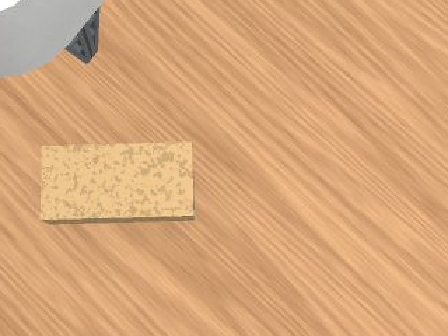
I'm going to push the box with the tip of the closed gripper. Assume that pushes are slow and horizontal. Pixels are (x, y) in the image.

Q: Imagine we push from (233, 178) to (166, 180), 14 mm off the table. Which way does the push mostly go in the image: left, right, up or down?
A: left

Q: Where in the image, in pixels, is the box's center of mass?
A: (119, 183)

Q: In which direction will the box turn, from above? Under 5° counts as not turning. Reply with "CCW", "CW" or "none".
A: none
